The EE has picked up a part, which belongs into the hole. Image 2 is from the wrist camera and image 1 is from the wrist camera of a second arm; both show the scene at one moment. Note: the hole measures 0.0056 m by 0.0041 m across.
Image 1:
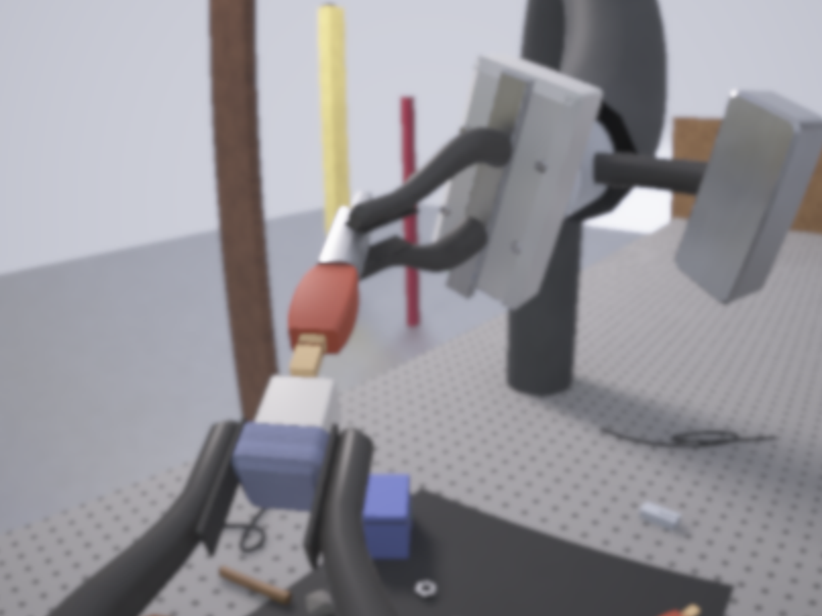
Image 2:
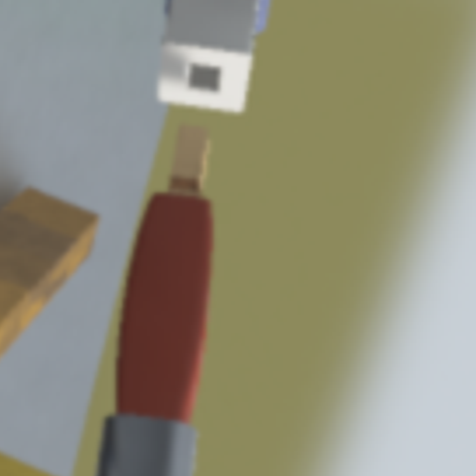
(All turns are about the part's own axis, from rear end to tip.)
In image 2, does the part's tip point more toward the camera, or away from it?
Away

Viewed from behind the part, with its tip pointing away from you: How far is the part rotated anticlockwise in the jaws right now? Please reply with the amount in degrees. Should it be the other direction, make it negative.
-12.8

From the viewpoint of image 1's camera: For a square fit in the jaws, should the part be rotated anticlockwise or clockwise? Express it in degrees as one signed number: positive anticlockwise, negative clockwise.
-12.8

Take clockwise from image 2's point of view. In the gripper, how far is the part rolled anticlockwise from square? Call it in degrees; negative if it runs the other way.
-12.8

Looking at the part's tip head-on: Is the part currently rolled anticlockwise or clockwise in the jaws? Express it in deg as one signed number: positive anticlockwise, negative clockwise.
12.8

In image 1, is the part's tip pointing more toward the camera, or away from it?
Toward
